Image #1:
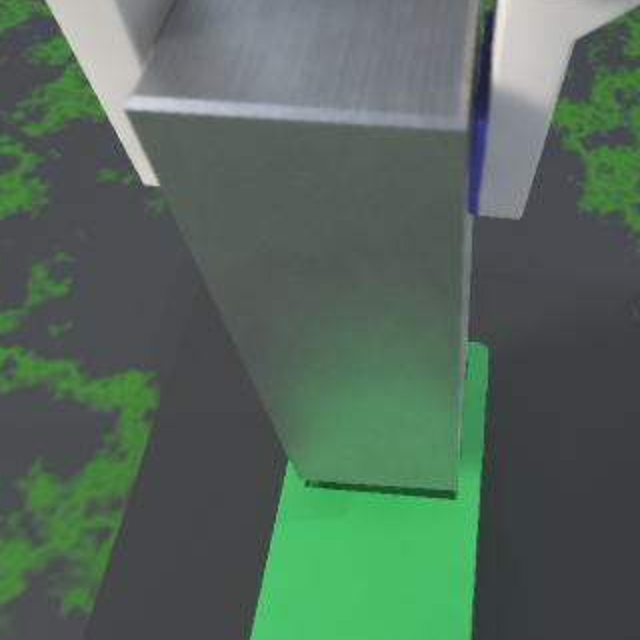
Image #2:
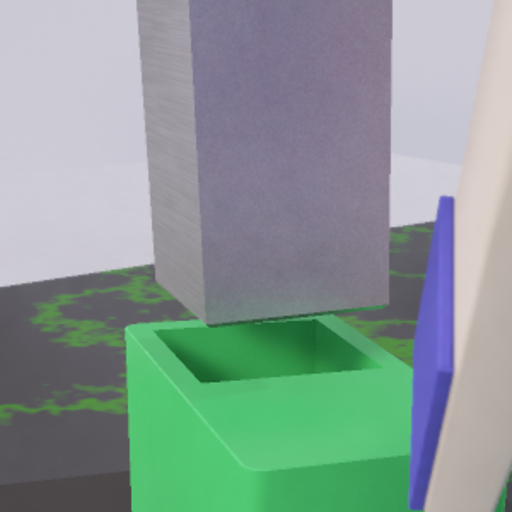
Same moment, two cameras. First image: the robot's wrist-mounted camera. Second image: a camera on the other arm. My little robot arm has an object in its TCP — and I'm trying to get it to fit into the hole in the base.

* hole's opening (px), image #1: (390, 420)
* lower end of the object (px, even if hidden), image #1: (388, 412)
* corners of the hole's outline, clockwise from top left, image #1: (331, 348), (468, 360), (457, 500), (304, 486)
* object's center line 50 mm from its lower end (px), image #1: (372, 311)
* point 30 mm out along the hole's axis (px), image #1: (388, 371)
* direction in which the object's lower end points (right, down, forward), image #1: [-0.03, 0.60, 0.80]
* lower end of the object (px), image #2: (267, 297)
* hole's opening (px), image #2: (264, 348)
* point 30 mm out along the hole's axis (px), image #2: (266, 203)
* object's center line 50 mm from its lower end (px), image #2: (260, 34)
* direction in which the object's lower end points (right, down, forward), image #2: [0.00, 0.91, 0.42]
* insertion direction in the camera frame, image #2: [-0.04, 0.91, 0.41]
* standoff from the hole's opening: 11.6 mm
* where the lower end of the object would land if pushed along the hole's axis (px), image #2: (267, 351)
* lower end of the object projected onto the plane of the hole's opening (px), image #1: (389, 429)
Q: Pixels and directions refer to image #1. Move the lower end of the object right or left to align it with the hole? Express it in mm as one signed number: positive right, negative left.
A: 0.6
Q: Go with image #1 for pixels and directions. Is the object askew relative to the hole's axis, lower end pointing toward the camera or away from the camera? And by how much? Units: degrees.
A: toward, 1 deg
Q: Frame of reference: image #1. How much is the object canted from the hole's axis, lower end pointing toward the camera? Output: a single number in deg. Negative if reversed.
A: 1
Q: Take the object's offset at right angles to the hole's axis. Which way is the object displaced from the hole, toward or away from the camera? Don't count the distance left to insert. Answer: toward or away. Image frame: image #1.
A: toward
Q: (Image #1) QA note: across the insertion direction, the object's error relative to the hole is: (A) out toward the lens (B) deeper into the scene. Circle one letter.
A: A
